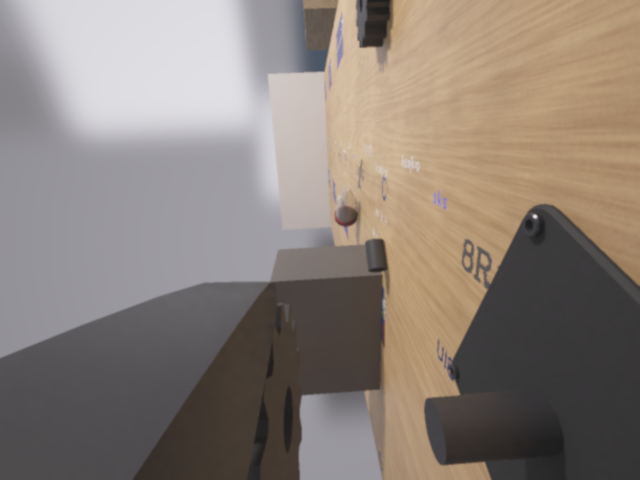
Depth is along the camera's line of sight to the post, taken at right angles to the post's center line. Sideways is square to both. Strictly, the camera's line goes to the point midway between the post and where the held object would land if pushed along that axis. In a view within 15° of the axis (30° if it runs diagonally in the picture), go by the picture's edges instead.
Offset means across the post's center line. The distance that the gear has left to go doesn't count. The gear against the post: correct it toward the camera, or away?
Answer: toward the camera

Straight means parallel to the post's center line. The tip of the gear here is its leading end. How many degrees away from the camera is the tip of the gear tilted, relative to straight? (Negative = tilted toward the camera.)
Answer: -3°

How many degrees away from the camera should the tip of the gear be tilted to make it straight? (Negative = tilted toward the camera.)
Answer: 3°

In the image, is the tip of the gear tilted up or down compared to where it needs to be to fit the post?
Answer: down

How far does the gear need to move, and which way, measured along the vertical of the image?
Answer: 4.8 mm toward the bottom
